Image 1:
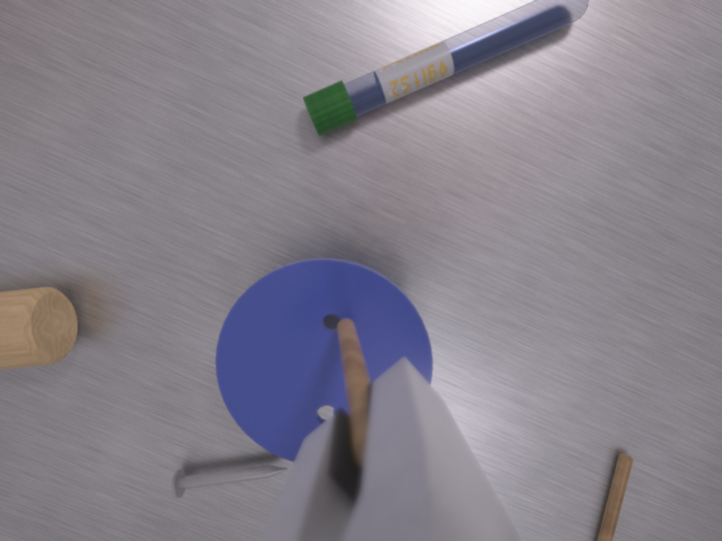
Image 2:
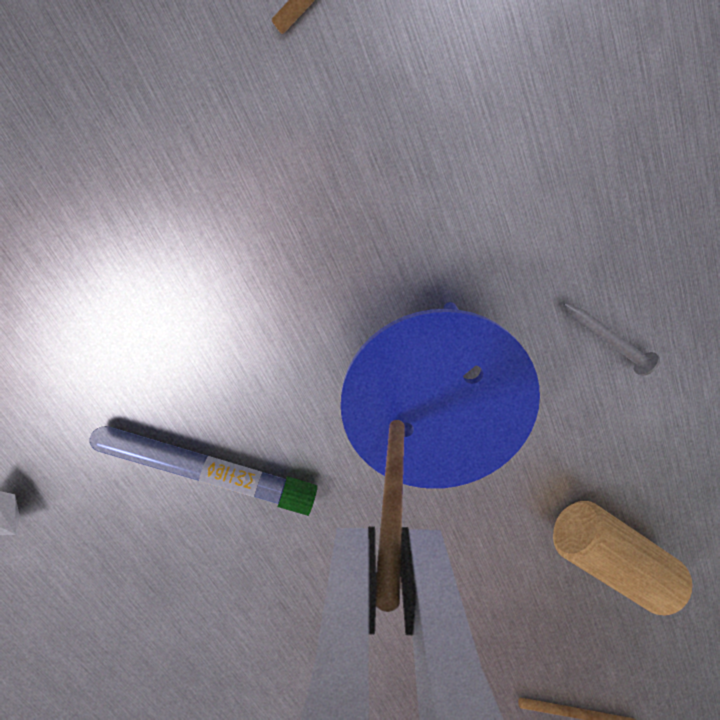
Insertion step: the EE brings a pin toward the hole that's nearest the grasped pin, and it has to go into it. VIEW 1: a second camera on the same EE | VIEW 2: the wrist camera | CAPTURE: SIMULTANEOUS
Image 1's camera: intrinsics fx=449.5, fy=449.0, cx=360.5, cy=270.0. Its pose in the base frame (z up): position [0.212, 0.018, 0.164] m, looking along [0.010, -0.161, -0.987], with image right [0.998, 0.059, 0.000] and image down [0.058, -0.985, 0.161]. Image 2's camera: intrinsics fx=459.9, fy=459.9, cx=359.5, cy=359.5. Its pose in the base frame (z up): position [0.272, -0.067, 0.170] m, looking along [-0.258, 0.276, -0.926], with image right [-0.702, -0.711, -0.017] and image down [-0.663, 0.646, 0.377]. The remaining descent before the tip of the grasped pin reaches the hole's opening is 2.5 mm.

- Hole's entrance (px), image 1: (331, 323)
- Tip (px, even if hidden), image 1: (345, 326)
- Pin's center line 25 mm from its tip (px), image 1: (351, 352)
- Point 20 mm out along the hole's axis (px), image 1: (326, 345)
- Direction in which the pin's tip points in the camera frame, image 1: [-0.09, -0.13, 0.99]
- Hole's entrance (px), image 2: (405, 429)
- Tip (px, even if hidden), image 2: (397, 425)
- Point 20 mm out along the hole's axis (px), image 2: (410, 464)
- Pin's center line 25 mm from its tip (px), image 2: (394, 468)
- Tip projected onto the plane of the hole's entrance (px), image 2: (396, 422)
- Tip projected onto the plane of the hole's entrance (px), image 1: (346, 323)
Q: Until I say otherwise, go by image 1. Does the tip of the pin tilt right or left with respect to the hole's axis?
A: Left
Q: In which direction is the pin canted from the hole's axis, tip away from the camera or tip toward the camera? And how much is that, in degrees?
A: Away, 3°
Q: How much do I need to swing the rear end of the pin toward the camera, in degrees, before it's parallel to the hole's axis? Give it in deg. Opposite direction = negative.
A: -3
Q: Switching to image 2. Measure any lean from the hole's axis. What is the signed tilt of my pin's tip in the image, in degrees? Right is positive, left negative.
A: 5°
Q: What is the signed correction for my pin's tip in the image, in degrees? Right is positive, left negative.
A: -5°
